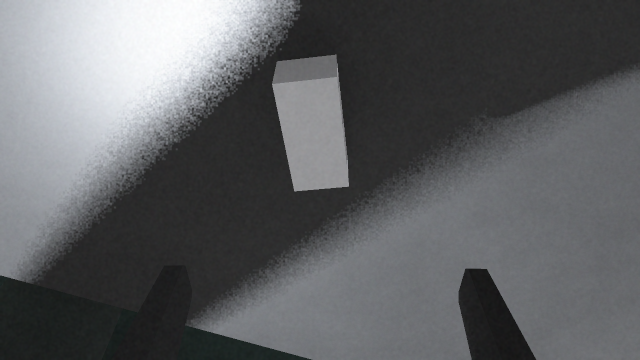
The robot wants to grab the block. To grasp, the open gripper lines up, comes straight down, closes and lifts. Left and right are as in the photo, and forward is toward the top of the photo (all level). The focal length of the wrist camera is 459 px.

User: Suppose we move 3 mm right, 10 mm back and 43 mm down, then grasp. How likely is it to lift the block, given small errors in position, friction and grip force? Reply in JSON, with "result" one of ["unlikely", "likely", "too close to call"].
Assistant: {"result": "unlikely"}
